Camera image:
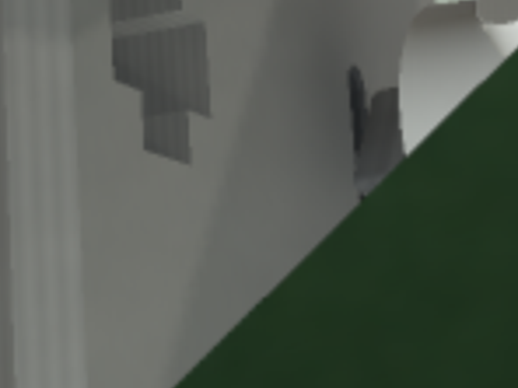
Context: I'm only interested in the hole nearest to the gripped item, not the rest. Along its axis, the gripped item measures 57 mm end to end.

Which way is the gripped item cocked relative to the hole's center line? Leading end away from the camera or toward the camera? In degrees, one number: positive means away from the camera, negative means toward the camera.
+6

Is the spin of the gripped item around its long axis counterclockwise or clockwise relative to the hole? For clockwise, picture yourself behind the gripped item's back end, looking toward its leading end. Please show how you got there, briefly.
Across its leading end, its midline runs from (362, 134) to (373, 151)
Matched to the hole, that would run from (362, 140) to (374, 144)
So it's rolled about 33° clockwise
So: Clockwise

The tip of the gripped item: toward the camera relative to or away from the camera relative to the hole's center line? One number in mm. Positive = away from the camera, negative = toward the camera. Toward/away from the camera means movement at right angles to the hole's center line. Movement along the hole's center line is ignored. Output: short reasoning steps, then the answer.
Leading end at (368, 142), hole at (361, 139)
Gap along the axis ≈ 1.0 mm
Pushed straight in, it lands at (351, 145)
Its miss has a component of 10.5 px toward the camera
Scale that way ≈ 5.79 px/mm
Offset = 10.5 / 5.79 = 1.8 mm
So: -1.8
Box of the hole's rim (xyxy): [350, 70, 372, 208]
